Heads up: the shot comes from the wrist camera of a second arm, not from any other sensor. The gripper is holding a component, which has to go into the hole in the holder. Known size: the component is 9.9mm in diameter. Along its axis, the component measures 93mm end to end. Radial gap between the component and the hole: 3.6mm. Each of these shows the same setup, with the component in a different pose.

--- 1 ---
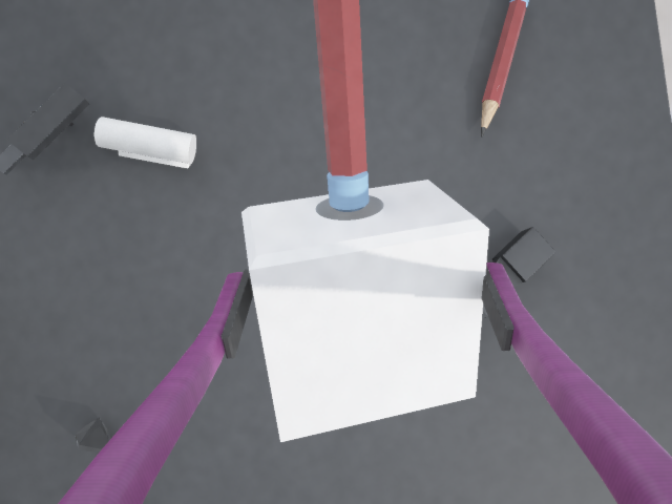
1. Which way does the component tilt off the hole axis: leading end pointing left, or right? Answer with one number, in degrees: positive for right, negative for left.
0
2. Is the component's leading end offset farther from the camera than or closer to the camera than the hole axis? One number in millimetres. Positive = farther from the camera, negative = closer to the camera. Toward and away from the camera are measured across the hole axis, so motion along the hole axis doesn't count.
0
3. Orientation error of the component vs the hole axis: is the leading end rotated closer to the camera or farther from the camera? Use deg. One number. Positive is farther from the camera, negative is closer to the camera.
0
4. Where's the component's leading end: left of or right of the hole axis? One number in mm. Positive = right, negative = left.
0
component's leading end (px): (349,205)
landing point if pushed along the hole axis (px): (349,206)
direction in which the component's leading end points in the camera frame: [0.07, 0.88, 0.46]

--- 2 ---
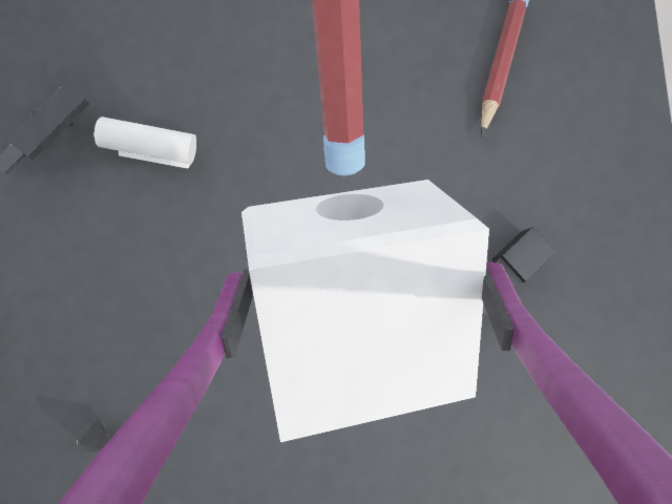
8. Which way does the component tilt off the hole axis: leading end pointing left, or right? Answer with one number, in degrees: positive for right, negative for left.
0
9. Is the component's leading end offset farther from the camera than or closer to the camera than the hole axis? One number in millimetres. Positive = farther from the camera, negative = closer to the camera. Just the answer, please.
5
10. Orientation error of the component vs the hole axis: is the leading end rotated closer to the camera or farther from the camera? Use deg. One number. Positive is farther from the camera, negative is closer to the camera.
15
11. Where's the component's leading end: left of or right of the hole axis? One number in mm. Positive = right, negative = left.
0
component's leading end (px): (345,166)
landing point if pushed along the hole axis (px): (347,198)
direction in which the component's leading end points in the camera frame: [0.07, 0.74, 0.67]

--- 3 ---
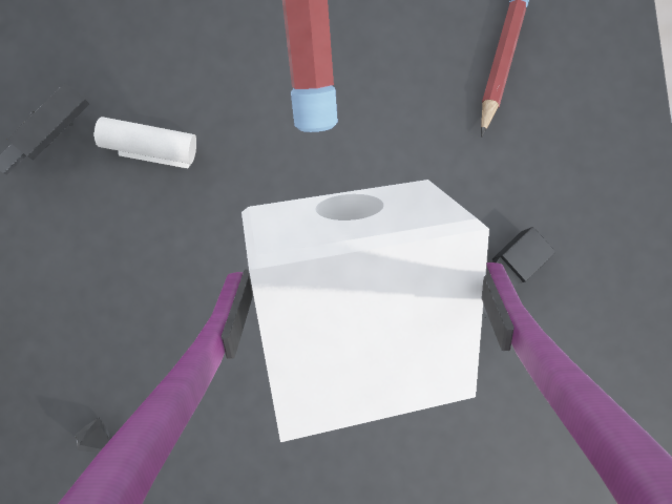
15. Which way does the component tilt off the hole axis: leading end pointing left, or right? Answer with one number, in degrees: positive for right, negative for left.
0
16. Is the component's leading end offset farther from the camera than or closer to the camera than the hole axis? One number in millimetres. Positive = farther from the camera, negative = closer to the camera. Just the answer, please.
-1
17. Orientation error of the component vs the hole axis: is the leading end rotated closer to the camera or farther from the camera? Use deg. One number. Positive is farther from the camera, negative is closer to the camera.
0
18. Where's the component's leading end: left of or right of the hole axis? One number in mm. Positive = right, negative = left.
-6
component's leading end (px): (316,127)
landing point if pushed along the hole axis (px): (324,209)
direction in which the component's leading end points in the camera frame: [0.07, 0.88, 0.46]

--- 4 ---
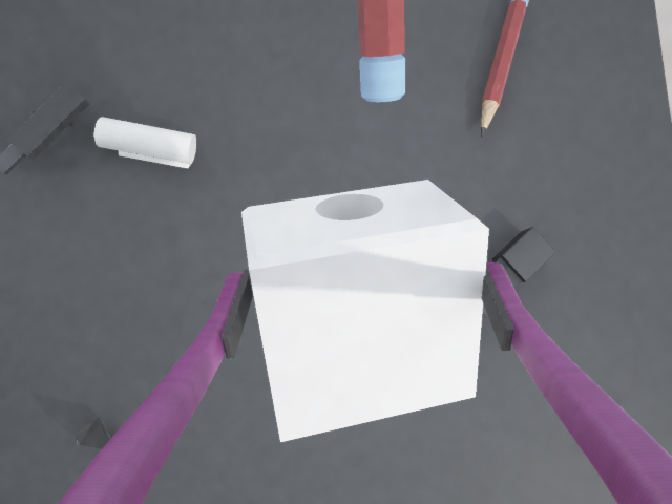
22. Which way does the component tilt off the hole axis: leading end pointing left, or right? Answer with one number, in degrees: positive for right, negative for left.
0
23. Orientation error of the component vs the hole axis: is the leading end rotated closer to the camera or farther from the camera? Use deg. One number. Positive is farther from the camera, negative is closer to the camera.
0
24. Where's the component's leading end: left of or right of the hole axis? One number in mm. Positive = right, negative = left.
9
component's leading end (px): (383,98)
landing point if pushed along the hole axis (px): (386,203)
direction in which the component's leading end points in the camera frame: [0.07, 0.88, 0.46]

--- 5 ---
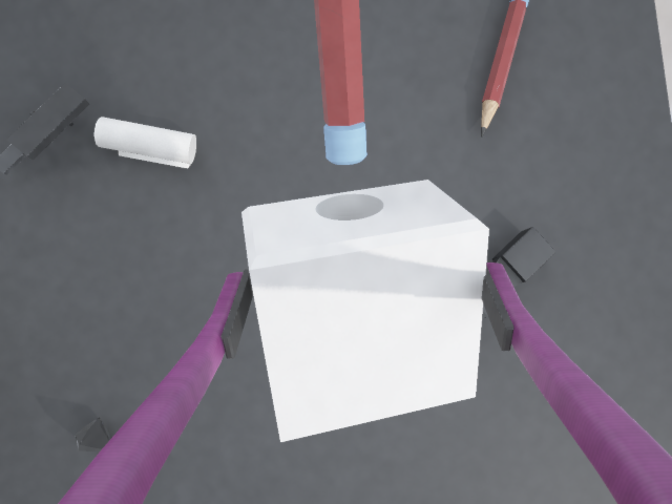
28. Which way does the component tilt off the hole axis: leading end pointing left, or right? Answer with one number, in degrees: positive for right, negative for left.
0
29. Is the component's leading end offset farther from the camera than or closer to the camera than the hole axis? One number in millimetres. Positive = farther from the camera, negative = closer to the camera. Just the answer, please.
2
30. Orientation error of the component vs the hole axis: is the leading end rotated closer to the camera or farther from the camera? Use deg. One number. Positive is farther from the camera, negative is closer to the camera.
0
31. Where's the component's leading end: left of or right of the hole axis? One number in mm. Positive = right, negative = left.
0
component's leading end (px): (346,159)
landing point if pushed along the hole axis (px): (349,202)
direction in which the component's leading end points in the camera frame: [0.07, 0.88, 0.46]

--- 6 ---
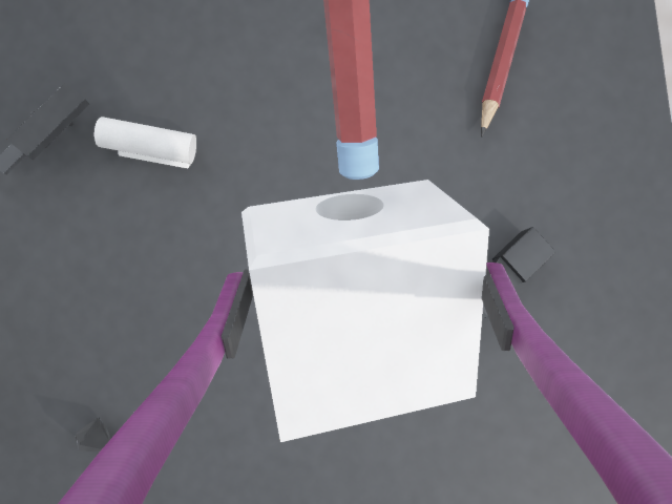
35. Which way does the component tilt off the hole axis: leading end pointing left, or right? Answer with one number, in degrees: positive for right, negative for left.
1
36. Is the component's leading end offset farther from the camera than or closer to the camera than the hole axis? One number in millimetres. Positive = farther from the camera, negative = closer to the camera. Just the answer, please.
3
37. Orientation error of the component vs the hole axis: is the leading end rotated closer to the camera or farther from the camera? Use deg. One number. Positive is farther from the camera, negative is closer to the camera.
3
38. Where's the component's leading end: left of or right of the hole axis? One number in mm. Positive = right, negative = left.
3
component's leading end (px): (359,173)
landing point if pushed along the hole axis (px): (360,200)
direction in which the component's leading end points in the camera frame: [0.10, 0.86, 0.50]
